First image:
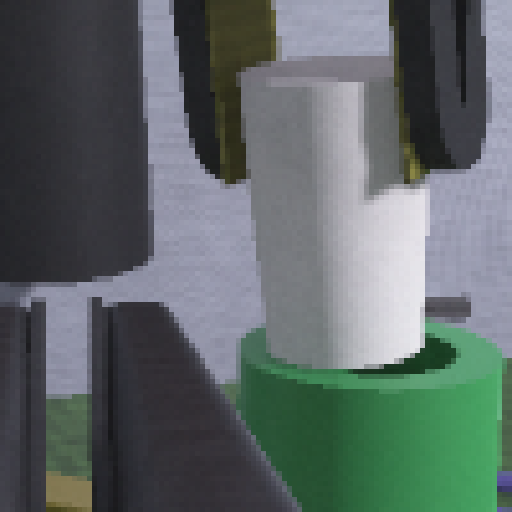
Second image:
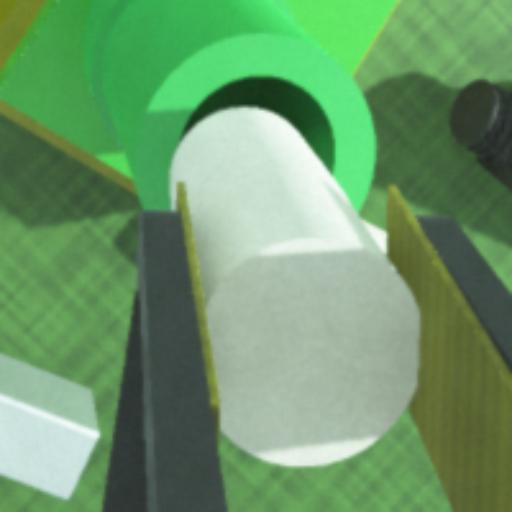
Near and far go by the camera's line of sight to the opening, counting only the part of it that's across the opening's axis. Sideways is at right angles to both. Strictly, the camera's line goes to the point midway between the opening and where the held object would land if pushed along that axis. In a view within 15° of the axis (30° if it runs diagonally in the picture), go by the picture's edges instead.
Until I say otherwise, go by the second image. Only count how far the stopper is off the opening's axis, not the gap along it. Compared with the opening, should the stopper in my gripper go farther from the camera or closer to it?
It should go closer to the camera.
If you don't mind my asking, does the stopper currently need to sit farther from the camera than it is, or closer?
closer
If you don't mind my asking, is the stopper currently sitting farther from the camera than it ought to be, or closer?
farther
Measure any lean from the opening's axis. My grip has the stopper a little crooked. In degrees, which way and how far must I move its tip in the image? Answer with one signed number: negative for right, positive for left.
4°
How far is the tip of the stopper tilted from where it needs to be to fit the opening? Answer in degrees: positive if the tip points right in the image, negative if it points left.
+4°
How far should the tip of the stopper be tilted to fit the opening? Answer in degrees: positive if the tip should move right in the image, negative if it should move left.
-4°
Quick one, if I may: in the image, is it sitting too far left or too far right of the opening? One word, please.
left
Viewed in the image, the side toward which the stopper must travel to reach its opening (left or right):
Right
